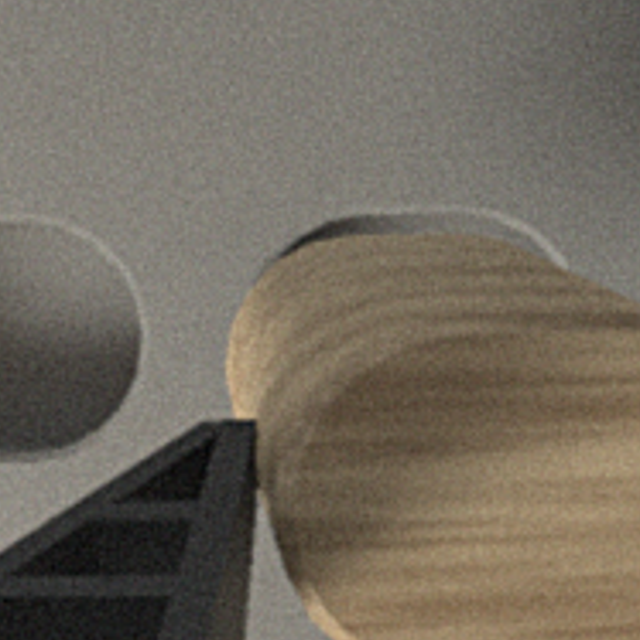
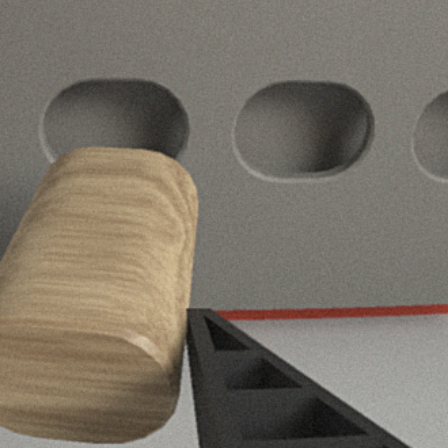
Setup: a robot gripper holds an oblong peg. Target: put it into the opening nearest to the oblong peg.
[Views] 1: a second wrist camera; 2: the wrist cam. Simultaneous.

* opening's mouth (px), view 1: x=414, y=333
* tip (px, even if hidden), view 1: x=405, y=361
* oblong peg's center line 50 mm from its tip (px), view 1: x=498, y=457
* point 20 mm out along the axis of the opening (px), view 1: x=418, y=358
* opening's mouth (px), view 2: x=114, y=131
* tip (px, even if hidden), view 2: x=119, y=198
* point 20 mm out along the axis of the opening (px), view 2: x=113, y=162
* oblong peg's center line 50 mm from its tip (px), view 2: x=81, y=327
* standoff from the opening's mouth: 35.4 mm
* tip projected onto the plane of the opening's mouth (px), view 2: x=119, y=139
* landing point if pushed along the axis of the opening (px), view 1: x=401, y=315

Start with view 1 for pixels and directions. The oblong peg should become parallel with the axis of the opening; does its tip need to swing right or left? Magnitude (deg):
right, 7°

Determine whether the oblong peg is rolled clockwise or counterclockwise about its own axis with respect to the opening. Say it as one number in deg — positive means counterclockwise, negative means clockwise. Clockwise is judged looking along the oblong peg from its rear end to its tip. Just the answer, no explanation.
0

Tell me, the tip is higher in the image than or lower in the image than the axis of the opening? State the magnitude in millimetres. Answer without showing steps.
higher, 2.1 mm
